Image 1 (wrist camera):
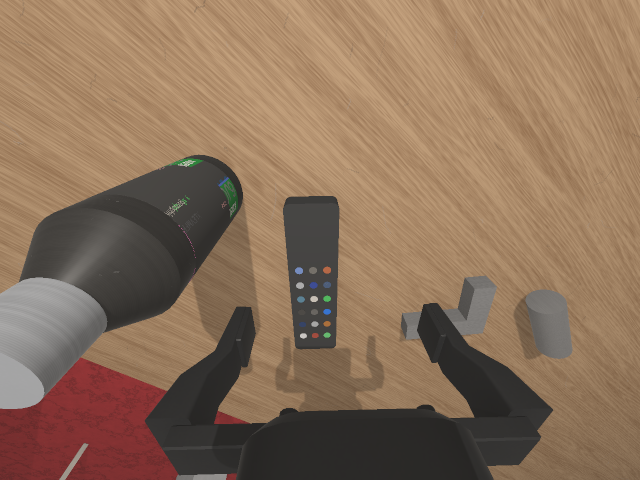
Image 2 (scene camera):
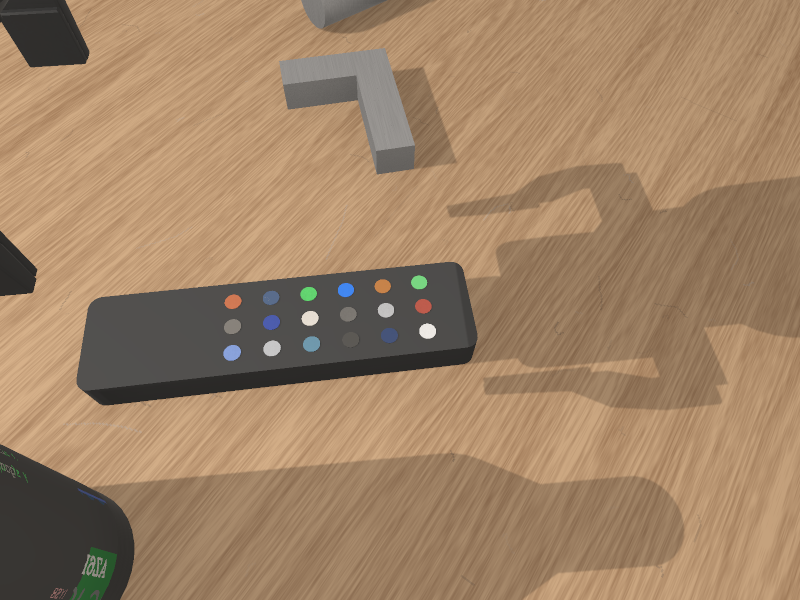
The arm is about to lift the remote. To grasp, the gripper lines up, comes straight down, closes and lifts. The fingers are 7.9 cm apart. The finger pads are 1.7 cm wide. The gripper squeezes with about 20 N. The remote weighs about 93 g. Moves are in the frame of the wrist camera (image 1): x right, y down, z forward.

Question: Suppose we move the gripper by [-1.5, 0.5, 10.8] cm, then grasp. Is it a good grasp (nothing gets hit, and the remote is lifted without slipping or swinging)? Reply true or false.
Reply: true

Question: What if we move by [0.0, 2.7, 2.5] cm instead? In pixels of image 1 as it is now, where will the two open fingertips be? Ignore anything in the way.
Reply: [265, 352] and [402, 349]

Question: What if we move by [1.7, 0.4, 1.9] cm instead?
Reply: [294, 317] and [436, 314]

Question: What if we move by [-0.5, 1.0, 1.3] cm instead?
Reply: [251, 331] and [400, 328]

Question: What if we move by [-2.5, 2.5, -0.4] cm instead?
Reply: [196, 378] and [368, 374]
